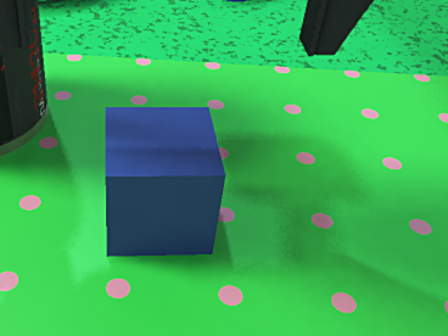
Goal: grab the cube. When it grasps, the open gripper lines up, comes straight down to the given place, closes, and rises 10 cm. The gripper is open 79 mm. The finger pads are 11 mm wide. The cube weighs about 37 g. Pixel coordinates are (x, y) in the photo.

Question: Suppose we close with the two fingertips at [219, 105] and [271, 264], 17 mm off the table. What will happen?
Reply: The fingers miss it, and close on air.
